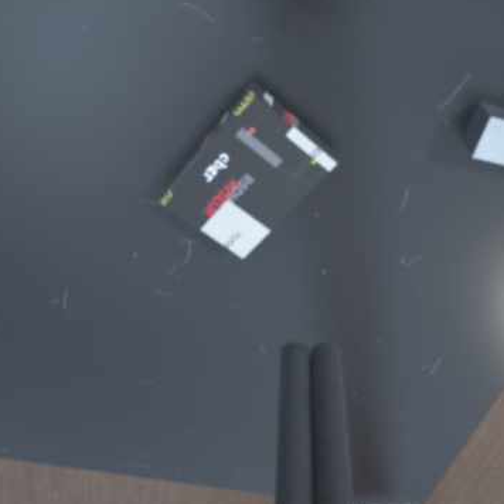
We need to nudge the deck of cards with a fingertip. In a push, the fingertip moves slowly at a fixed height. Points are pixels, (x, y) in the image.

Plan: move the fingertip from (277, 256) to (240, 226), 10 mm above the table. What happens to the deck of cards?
It slides, and turns clockwise by about 20° (seen from above).

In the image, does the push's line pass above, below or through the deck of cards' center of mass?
Below it

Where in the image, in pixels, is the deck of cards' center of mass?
(246, 177)

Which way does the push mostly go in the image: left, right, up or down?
left
